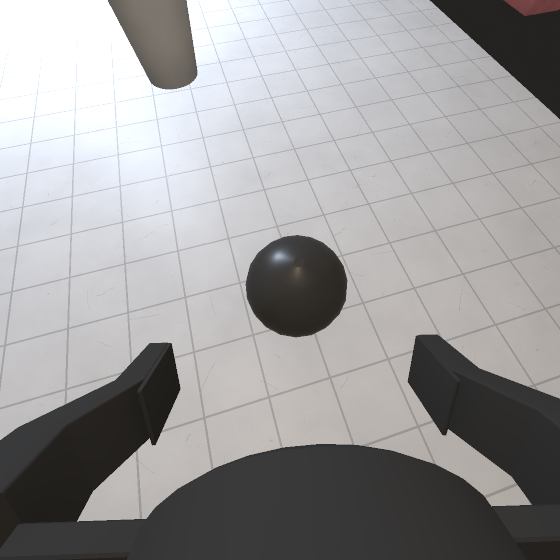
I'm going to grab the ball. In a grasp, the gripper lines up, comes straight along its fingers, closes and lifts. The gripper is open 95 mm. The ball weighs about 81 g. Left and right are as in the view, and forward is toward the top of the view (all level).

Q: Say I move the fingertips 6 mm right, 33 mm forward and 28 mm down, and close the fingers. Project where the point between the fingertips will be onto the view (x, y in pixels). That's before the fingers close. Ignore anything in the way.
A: (301, 307)

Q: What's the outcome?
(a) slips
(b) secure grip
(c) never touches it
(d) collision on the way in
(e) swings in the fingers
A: a
